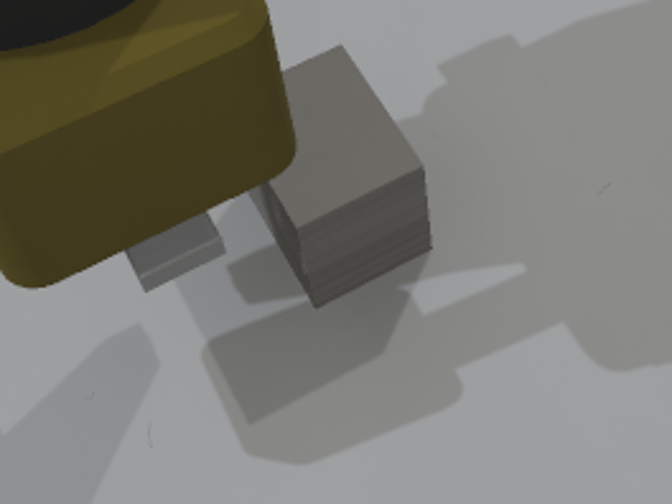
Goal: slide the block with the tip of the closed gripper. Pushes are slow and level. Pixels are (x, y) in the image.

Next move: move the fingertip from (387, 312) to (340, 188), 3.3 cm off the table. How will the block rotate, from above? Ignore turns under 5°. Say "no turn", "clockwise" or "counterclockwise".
no turn
